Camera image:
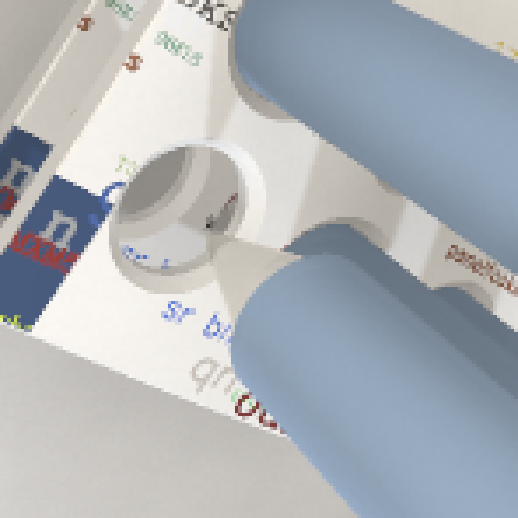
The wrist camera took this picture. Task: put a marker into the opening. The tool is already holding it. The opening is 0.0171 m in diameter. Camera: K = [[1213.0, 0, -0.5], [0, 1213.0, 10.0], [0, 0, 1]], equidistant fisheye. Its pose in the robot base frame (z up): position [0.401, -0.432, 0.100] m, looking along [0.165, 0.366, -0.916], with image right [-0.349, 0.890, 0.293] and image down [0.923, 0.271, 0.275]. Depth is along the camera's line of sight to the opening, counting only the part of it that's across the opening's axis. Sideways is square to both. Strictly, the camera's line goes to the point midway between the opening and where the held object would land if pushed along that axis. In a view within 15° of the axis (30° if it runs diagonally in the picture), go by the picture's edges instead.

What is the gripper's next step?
It's lined up and straight, so push it straight in.
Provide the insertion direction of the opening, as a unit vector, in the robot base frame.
[0.00, 0.00, -1.00]
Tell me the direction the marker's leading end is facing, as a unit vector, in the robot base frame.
[0.00, 0.00, -1.00]
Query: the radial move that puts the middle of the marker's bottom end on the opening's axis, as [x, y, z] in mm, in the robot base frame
[0.1, -0.3, 0.0]
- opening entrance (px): (189, 218)
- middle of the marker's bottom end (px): (212, 238)
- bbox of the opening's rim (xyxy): [121, 150, 253, 282]
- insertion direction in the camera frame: [-0.29, -0.27, 0.92]
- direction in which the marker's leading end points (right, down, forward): [-0.29, -0.27, 0.92]
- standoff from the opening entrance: 5.6 mm
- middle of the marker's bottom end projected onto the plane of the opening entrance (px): (191, 218)
